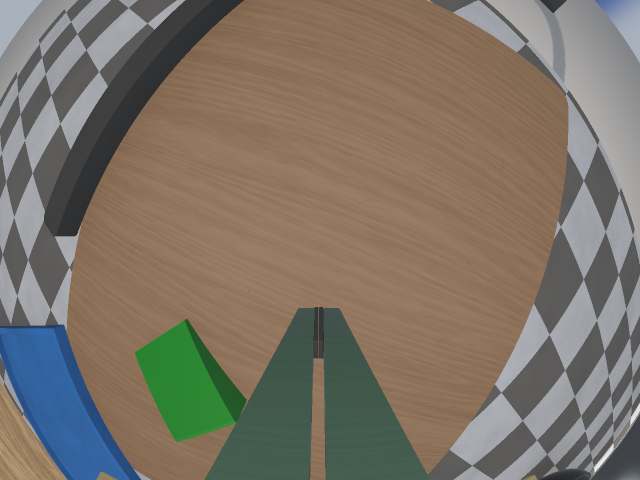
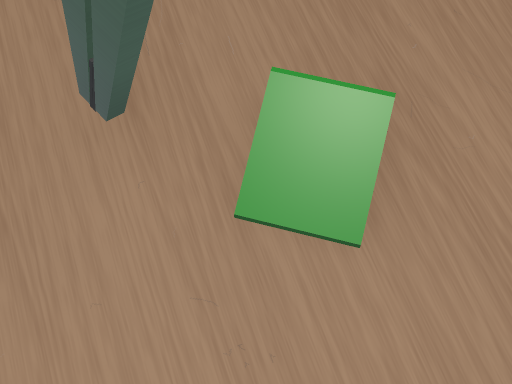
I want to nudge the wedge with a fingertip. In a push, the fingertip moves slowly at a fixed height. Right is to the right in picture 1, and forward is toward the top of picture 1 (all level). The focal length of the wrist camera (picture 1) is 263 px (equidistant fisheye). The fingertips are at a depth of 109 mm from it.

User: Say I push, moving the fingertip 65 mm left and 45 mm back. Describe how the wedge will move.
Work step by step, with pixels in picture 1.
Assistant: The push goes from (318, 314) to (193, 389).
In picture 1, it goes mostly left.
The center of mass is at (189, 392).
The push's line passes through the center of mass.
Pushing left, through the center of mass, slides it with almost no turn.
Answer: It slides along with almost no turn.
